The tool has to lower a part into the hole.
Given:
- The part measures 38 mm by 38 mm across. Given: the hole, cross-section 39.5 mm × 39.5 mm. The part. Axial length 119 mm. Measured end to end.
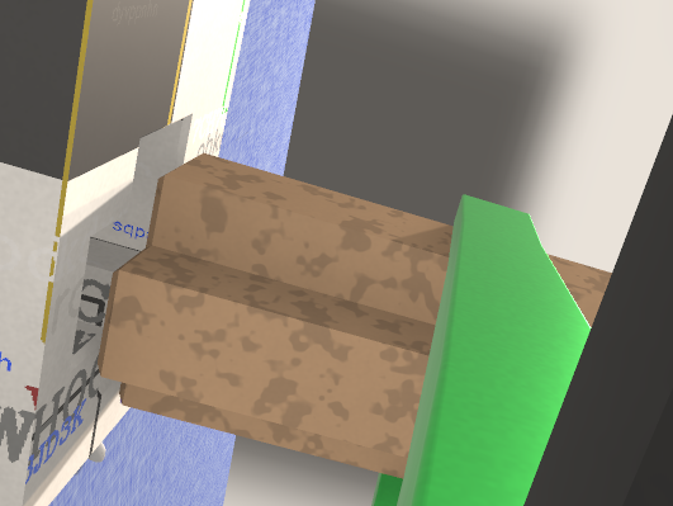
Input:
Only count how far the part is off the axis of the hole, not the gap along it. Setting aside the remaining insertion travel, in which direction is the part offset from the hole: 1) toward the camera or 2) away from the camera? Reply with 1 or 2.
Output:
2
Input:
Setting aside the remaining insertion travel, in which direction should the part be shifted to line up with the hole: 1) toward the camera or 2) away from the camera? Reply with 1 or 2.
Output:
1
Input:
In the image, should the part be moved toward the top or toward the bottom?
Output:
Top
